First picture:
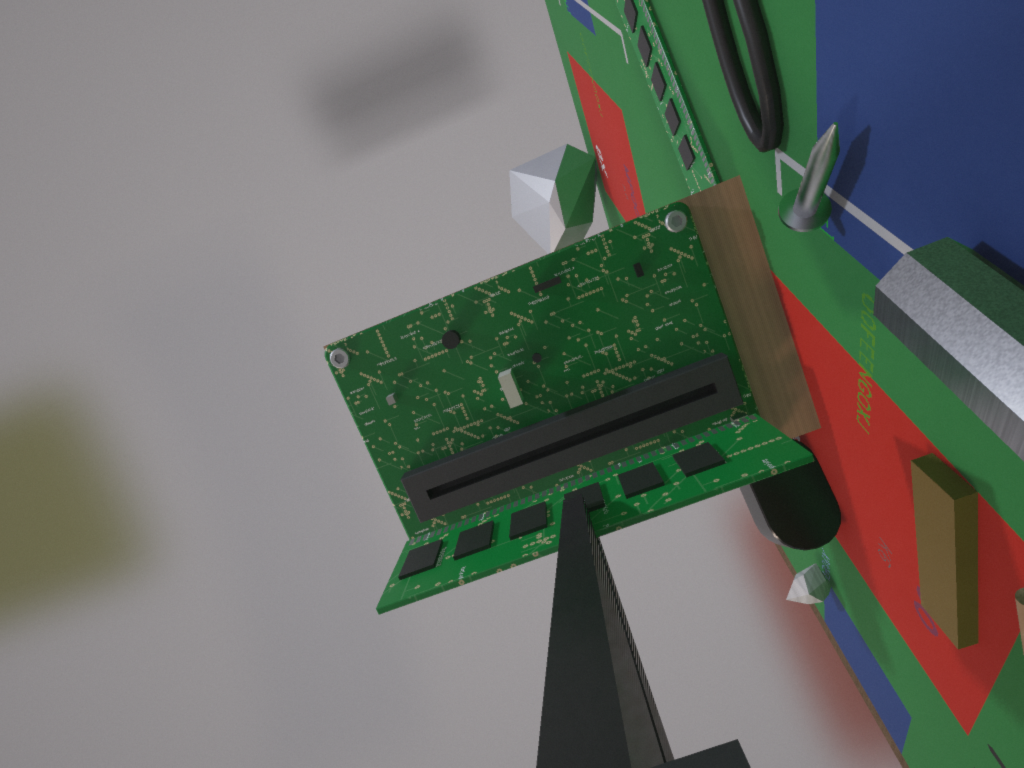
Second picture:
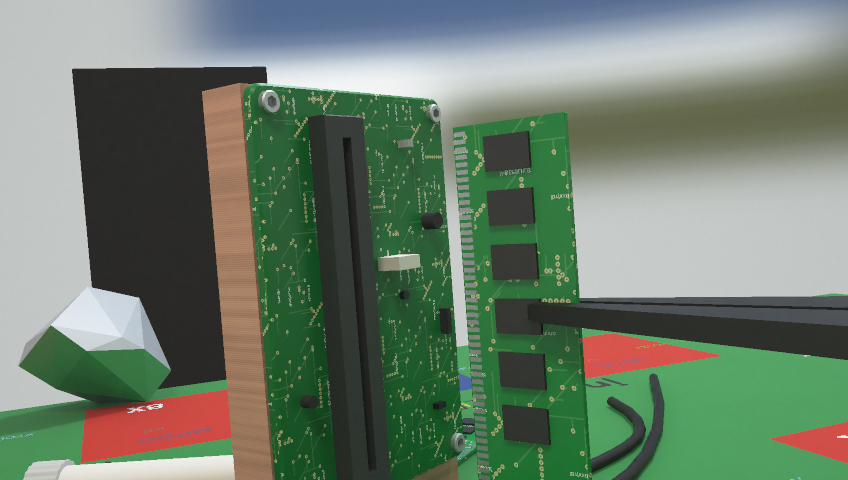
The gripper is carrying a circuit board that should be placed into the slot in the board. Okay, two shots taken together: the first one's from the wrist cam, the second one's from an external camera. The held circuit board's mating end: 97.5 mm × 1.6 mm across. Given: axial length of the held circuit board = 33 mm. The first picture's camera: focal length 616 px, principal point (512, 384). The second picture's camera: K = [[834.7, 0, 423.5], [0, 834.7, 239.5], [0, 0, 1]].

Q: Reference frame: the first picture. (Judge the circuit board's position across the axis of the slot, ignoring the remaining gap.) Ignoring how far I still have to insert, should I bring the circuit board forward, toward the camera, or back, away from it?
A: I should bring it back.
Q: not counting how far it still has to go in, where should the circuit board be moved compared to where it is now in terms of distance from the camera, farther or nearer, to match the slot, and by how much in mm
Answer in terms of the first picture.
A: farther, 0.8 mm
